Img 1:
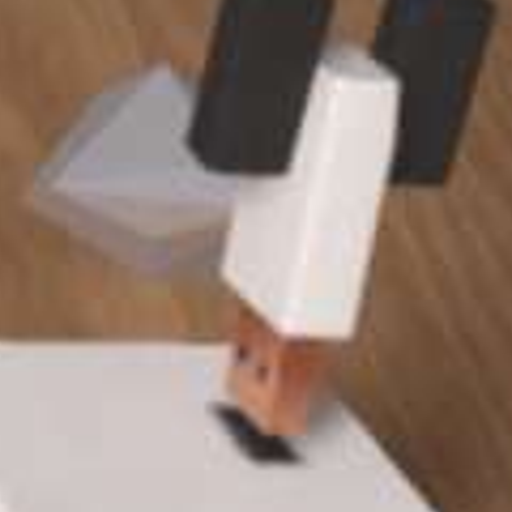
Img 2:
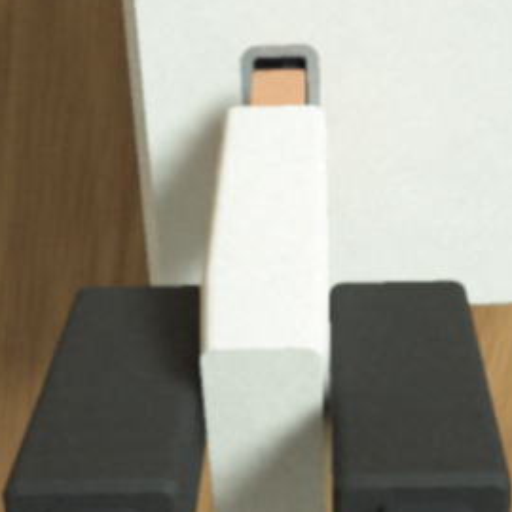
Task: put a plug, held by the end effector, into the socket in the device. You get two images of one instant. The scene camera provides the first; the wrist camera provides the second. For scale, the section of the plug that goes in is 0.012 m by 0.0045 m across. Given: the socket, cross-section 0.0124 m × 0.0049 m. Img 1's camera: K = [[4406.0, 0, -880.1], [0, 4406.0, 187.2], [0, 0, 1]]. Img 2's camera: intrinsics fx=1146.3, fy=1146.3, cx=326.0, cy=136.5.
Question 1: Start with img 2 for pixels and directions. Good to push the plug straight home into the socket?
Not yet. Tilt the plug's back end 3 deg to the right and 5 deg toward the viewer, pivoting on its tip. Then guide it straight in.
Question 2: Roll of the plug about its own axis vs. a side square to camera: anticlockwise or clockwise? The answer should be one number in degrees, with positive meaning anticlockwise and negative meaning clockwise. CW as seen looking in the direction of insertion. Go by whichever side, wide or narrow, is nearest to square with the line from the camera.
+4
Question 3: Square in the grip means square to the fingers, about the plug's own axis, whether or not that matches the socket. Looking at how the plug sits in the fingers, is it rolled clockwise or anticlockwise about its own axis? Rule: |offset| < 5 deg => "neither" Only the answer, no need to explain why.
neither
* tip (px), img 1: (262, 414)
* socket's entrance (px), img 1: (256, 434)
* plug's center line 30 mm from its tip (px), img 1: (319, 145)
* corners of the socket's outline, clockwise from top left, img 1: (213, 407), (257, 407), (301, 462), (256, 462)
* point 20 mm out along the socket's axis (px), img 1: (292, 263)
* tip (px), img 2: (281, 128)
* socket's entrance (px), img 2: (281, 119)
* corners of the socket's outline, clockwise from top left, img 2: (252, 57), (306, 55), (310, 177), (258, 179)
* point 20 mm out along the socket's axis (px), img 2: (287, 225)
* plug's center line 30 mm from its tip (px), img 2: (271, 346)
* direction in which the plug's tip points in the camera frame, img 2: [-0.01, -0.50, 0.87]
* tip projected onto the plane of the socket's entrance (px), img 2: (281, 117)
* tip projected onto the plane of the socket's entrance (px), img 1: (258, 435)
